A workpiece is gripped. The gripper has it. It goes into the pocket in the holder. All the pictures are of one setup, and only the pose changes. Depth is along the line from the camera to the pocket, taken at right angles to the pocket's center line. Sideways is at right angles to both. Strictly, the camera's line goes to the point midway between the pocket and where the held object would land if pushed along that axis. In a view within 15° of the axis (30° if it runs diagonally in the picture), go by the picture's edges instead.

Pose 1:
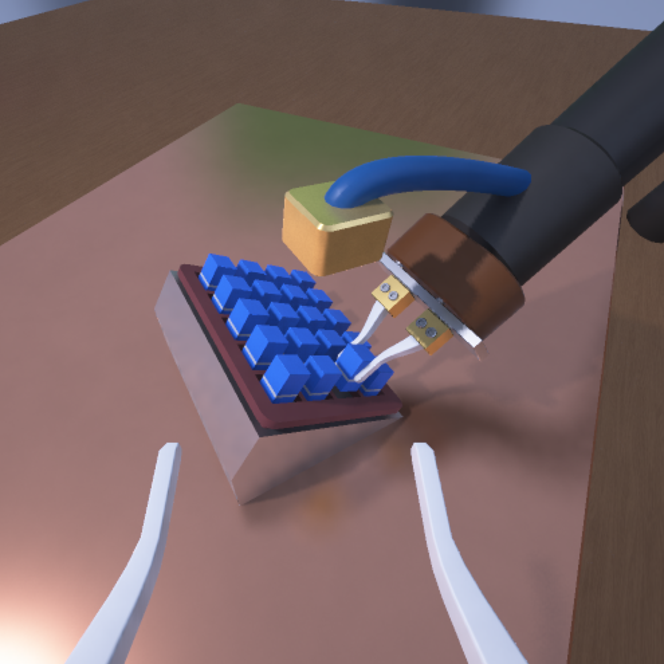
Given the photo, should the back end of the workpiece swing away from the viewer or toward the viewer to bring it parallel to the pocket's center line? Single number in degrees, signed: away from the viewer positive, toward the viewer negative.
0.0

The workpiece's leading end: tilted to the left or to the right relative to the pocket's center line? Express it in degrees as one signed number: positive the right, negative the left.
0.0

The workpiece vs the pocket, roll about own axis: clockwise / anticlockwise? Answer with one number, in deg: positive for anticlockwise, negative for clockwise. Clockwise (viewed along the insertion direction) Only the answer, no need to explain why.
0.0

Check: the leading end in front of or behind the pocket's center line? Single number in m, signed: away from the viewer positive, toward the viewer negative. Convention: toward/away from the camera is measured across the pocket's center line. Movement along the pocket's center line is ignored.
0.000

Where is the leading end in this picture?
(341, 382)

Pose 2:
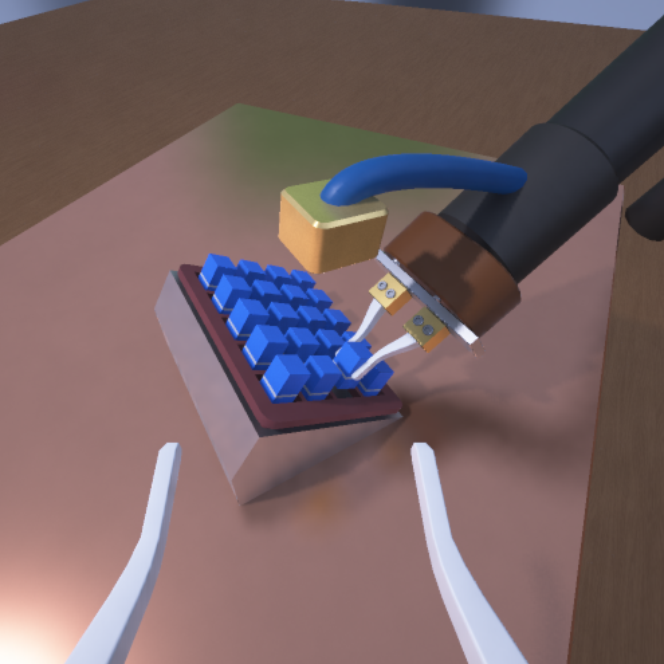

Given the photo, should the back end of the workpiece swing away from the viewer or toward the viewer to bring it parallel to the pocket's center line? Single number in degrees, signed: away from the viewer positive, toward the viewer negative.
0.1

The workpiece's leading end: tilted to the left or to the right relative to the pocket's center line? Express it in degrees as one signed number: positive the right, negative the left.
0.1

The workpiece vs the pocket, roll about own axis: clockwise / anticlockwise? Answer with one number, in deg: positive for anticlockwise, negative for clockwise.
0.0

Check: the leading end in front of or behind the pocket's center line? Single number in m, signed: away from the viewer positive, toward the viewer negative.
0.001

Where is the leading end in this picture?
(339, 380)

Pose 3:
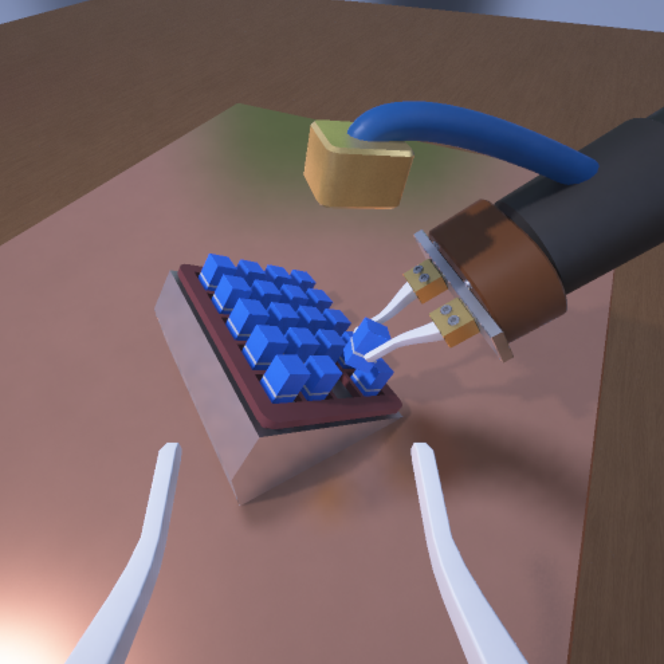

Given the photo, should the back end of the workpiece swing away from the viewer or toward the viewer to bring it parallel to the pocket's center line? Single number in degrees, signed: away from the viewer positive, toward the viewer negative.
1.6

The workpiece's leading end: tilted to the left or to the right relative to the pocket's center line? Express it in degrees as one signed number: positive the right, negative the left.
0.1

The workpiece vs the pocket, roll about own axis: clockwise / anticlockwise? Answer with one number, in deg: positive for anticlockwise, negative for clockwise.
-32.9

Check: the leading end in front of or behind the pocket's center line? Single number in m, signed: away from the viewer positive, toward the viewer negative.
-0.004

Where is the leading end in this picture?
(355, 361)

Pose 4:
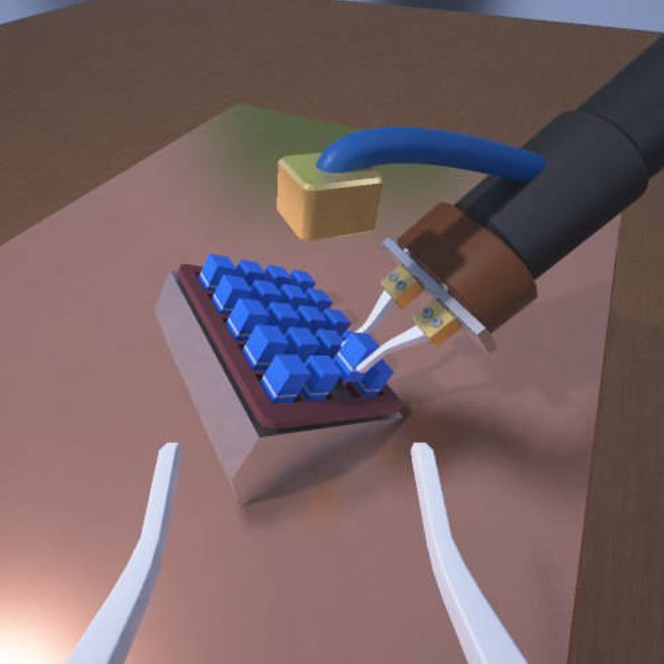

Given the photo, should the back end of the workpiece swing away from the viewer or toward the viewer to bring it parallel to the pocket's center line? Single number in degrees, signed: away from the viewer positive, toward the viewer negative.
-0.2

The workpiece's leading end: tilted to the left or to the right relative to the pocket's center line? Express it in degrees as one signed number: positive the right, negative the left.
-0.1

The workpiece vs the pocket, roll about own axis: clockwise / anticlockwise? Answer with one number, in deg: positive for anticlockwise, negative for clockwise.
0.0

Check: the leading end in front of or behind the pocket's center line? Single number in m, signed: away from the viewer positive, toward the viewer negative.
-0.003

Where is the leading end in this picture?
(345, 372)
